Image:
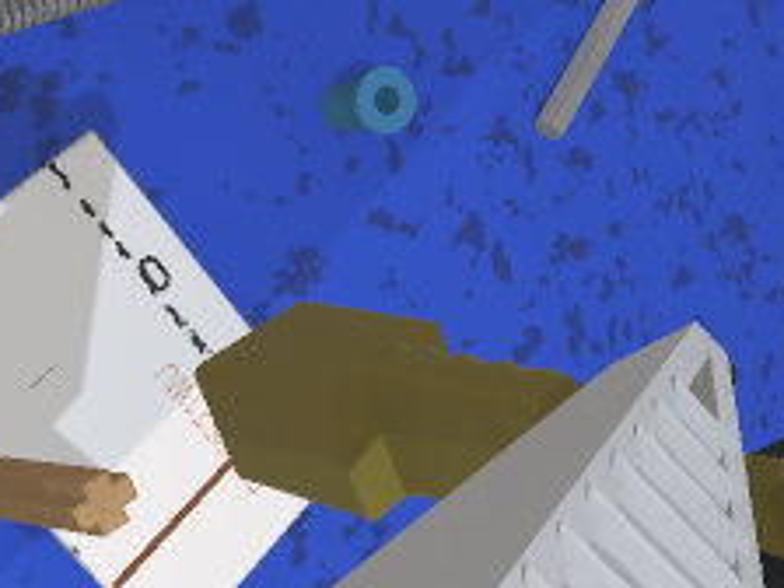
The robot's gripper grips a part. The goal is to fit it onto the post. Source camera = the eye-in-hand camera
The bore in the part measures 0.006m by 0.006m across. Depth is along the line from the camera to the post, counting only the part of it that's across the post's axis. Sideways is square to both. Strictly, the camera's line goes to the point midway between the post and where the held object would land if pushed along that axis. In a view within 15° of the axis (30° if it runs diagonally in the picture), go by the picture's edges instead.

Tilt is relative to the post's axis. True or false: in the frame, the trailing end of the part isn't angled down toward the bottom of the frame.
False
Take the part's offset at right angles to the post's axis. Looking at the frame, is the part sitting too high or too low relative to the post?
Too high
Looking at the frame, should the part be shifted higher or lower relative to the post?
Lower
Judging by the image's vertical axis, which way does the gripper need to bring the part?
Down
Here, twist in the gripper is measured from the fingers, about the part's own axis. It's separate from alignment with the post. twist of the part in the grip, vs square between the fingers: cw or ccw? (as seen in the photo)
cw
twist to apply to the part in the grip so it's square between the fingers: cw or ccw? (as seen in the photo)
ccw
